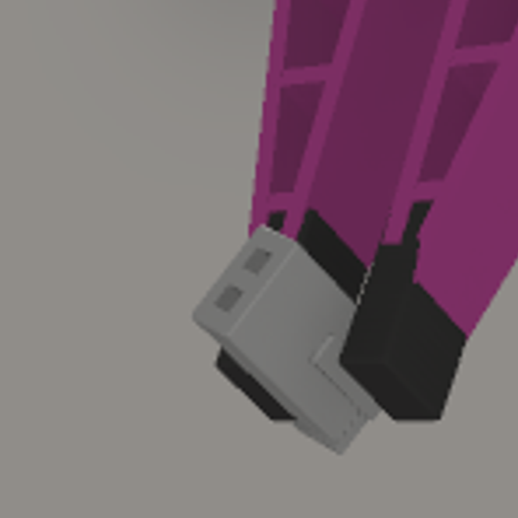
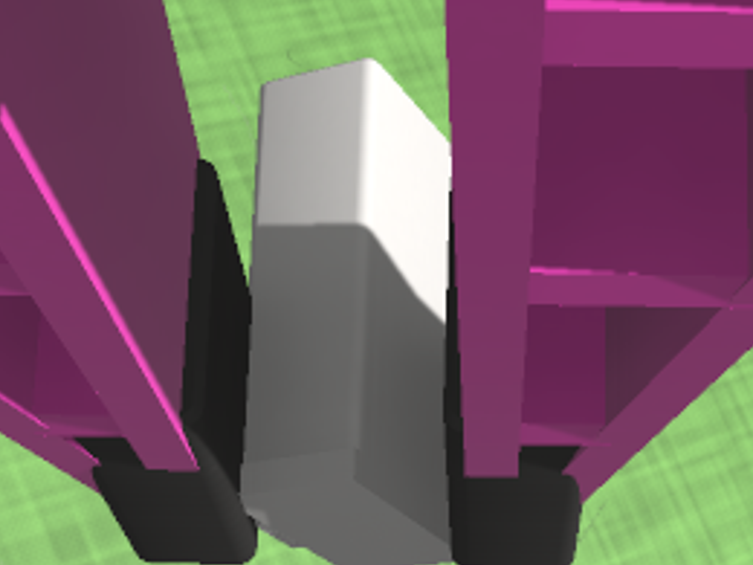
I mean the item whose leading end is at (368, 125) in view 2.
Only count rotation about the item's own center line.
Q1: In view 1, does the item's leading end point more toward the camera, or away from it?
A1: toward
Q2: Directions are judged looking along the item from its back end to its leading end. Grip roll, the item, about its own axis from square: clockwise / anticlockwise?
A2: anticlockwise
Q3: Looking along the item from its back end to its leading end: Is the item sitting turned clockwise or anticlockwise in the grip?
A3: anticlockwise
